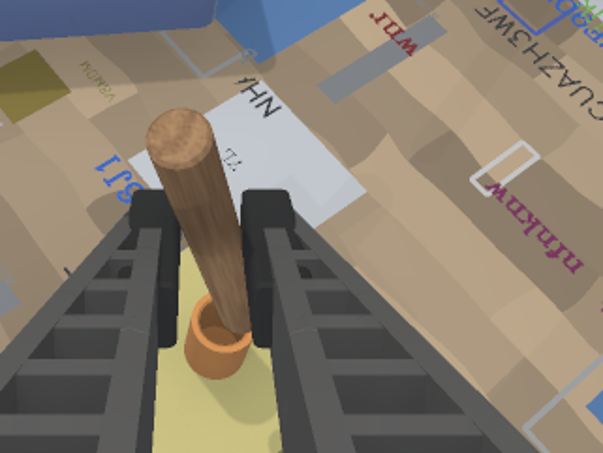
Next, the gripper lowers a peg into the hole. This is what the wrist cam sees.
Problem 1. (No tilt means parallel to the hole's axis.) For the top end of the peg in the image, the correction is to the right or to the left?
right

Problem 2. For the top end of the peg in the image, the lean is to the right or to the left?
left

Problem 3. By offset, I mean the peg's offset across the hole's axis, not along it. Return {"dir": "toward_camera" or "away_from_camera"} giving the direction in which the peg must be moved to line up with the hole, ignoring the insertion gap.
{"dir": "away_from_camera"}

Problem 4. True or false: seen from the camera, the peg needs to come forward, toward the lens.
False

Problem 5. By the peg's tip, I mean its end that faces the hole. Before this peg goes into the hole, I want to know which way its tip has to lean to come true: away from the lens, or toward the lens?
Toward the lens

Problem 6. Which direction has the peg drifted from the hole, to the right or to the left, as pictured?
It has drifted to the right.
